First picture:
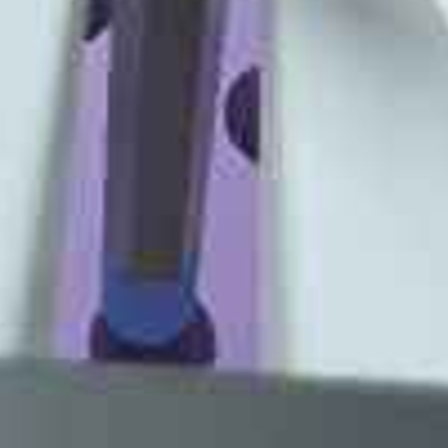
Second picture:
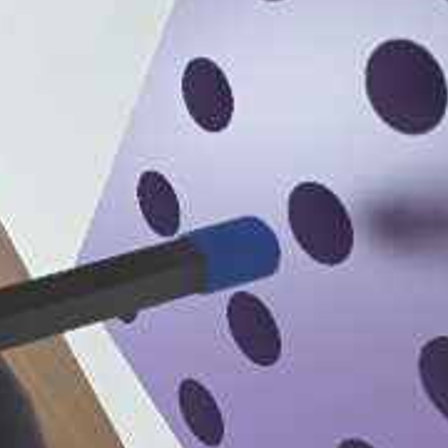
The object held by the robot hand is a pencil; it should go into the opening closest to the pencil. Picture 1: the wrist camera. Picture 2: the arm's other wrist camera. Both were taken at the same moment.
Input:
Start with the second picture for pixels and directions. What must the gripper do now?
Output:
It's lined up and straight, so guide it straight in.
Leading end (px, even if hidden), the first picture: (147, 299)
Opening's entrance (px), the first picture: (152, 344)
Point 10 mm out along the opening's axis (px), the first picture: (154, 304)
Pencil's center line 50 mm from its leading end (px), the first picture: (166, 52)
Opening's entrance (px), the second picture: (319, 223)
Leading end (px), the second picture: (262, 244)
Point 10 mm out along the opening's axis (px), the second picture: (267, 238)
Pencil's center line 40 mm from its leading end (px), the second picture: (41, 307)
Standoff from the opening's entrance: 10.9 mm
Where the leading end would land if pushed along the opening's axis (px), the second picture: (318, 227)
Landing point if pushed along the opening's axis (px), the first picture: (145, 342)
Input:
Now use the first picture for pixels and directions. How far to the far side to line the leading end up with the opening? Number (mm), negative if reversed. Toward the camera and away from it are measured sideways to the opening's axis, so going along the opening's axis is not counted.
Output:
-0.1
